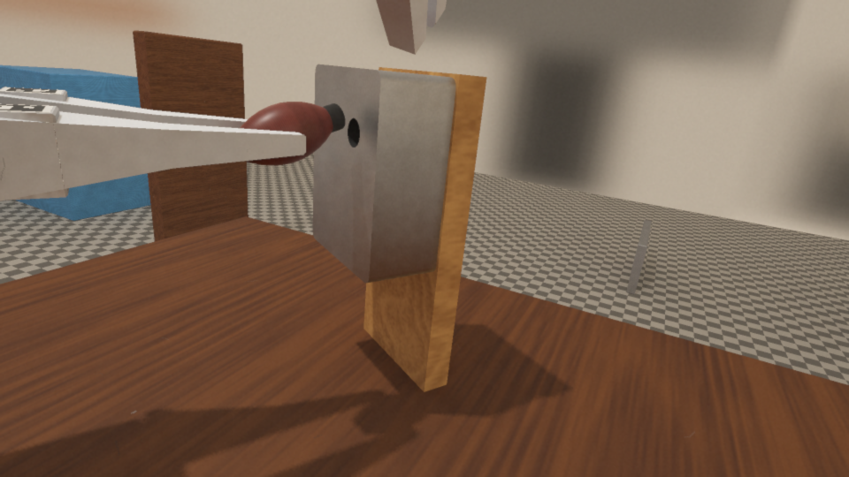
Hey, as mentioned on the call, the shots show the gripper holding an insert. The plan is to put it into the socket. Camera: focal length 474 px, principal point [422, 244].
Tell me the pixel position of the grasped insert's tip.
[338, 116]
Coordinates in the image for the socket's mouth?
[353, 133]
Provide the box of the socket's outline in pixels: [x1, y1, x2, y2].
[347, 118, 359, 147]
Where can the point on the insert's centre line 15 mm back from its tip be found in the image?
[305, 127]
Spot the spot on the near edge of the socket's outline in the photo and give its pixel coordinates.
[359, 133]
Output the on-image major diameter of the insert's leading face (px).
26
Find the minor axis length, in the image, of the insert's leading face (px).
12
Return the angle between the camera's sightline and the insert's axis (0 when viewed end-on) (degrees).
61
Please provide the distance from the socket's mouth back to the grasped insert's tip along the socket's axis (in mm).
6.9
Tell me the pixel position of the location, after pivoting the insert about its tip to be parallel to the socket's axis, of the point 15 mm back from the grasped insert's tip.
[301, 114]
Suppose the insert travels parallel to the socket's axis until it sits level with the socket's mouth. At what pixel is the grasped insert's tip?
[354, 116]
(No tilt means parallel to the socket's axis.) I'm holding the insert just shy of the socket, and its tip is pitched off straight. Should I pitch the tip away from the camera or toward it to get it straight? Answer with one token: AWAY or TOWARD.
TOWARD
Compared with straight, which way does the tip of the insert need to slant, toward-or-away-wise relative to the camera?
Toward the camera
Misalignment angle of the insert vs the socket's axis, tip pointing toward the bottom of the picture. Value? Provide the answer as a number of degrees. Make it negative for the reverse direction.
-17
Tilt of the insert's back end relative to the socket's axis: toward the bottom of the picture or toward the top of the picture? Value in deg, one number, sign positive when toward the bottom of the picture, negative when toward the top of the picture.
17
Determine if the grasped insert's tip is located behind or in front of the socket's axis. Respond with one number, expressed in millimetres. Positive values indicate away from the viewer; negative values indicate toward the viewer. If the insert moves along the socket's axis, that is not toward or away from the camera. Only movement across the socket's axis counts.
-0.6
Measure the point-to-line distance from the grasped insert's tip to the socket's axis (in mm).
6.4
